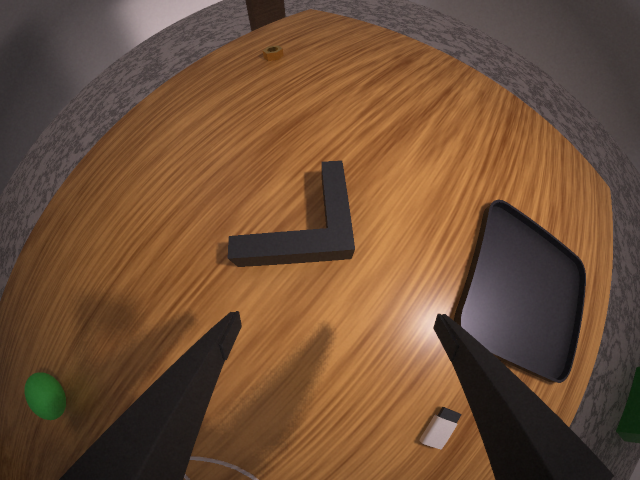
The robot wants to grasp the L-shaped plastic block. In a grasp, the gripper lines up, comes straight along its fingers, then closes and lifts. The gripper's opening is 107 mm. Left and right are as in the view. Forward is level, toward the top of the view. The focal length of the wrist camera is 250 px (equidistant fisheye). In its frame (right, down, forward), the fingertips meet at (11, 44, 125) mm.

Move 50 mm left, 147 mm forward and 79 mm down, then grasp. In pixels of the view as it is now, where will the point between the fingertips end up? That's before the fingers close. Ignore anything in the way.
(283, 177)

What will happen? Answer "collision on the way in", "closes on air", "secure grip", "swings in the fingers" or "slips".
collision on the way in
